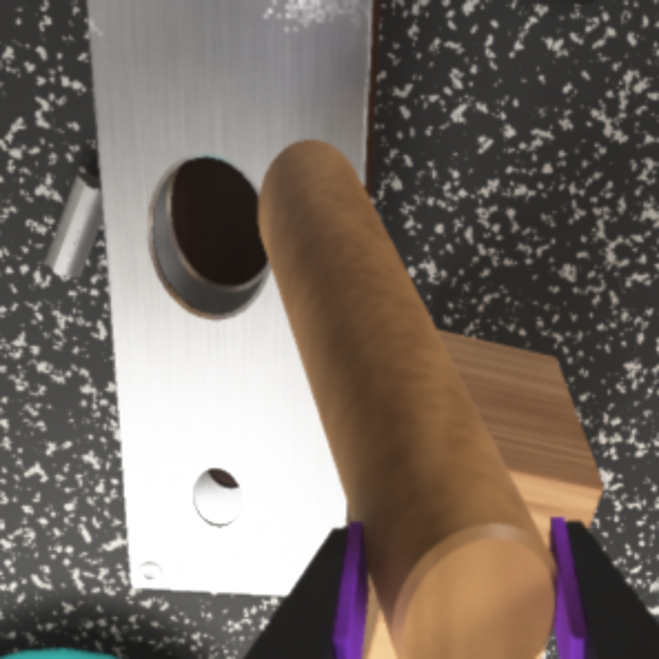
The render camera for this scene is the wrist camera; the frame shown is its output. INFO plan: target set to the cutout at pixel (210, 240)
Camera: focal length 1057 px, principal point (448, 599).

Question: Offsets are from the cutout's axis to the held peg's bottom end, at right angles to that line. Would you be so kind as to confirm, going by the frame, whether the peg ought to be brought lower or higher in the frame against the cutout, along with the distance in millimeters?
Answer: Lower, 10.8 mm
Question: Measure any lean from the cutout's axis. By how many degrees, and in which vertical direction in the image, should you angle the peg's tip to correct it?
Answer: 12° down
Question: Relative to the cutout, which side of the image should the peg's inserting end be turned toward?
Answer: Right
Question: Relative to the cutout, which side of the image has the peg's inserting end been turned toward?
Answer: Left
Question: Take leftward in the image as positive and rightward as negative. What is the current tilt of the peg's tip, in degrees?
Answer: 13°
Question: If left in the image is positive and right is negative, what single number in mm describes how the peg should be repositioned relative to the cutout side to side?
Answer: +25.5 mm
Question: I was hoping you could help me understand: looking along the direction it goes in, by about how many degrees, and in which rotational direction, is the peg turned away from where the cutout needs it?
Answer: 7° counterclockwise
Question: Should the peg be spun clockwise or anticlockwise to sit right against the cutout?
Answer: clockwise
